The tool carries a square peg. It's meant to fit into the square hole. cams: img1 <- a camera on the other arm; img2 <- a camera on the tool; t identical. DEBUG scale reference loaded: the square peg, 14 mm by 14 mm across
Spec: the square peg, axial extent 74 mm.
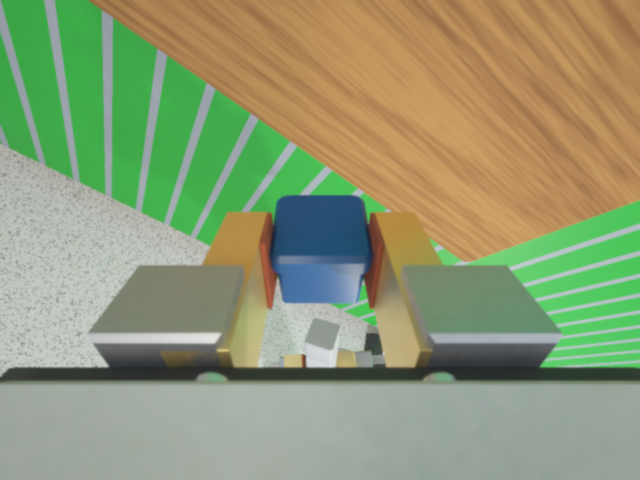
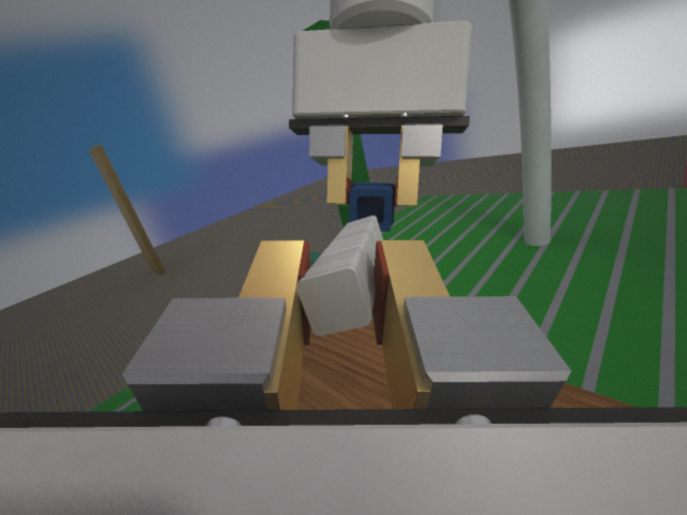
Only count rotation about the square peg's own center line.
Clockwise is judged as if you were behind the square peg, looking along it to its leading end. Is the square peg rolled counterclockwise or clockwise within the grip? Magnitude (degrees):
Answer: 18.5° counterclockwise

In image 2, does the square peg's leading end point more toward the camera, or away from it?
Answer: away

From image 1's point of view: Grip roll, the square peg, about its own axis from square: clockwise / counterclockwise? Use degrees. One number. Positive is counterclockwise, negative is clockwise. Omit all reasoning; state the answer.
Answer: -18.5
